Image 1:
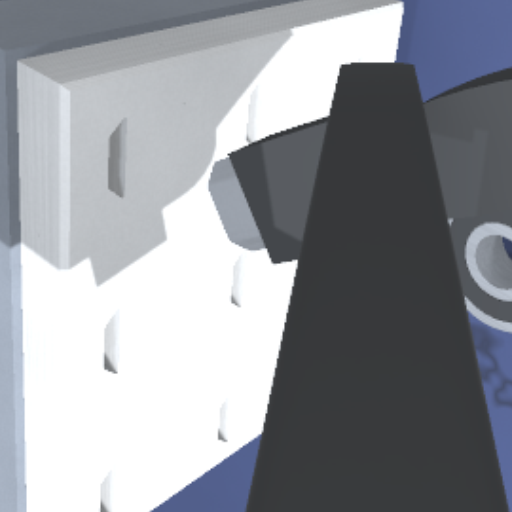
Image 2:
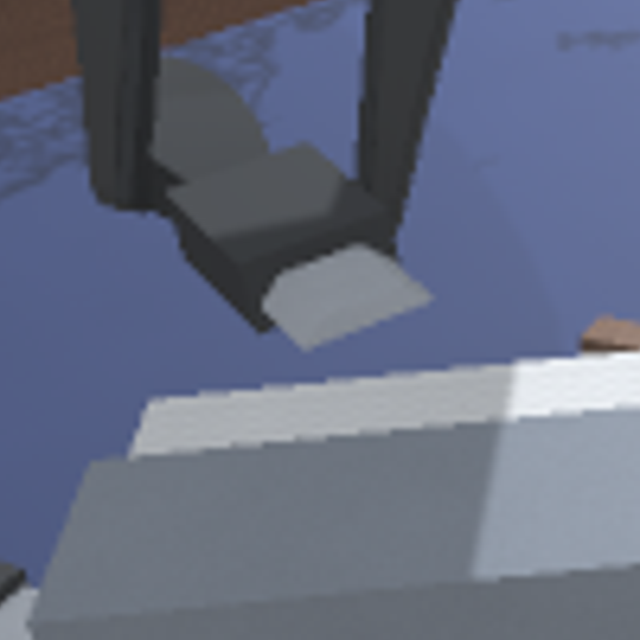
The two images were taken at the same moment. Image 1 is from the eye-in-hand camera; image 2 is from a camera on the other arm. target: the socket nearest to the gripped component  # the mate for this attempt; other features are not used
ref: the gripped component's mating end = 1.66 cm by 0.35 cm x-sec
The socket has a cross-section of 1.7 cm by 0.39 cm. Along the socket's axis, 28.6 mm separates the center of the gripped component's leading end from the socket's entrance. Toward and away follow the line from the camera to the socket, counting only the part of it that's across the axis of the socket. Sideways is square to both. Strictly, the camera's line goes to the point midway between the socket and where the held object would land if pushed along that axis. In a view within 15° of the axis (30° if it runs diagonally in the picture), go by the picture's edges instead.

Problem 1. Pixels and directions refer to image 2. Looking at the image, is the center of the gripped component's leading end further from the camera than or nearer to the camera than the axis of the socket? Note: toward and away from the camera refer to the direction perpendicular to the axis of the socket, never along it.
further

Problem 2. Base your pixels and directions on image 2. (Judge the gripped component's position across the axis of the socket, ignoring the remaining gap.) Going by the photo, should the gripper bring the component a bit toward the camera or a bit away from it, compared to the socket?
A bit toward the camera, 1.1 mm.
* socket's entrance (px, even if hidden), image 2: (351, 464)

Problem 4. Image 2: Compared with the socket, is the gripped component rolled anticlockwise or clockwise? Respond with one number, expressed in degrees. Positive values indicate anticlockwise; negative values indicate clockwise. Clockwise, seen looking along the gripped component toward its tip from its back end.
3.3
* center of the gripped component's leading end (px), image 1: (225, 210)
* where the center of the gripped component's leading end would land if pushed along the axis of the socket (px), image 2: (325, 465)
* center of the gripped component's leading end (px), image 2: (367, 312)
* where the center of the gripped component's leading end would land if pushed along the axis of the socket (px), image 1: (117, 147)

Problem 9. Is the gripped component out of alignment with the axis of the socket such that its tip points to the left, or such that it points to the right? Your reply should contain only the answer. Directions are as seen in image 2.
right

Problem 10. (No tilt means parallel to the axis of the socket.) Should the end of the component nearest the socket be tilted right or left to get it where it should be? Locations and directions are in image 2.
left
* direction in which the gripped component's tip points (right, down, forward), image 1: [-0.73, 0.21, 0.65]
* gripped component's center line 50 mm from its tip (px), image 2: (197, 155)
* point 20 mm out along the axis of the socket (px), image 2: (379, 354)

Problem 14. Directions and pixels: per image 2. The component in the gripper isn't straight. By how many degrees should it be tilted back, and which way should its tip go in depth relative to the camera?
17.5°, tip away from the camera

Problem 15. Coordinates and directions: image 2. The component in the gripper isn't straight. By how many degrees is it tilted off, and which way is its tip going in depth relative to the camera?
17.5°, tip toward the camera
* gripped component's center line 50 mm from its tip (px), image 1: (459, 150)
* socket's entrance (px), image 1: (117, 160)

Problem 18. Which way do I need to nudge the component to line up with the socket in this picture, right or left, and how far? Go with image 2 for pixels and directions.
Right, 2.5 mm

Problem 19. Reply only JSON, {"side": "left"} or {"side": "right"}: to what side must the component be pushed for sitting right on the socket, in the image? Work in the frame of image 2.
{"side": "right"}
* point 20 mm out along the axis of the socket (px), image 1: (190, 203)

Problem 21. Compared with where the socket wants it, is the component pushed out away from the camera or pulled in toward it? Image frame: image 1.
Pulled in

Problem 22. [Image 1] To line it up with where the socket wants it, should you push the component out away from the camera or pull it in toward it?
Push out

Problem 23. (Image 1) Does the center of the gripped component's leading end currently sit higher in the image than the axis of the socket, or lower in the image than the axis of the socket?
higher
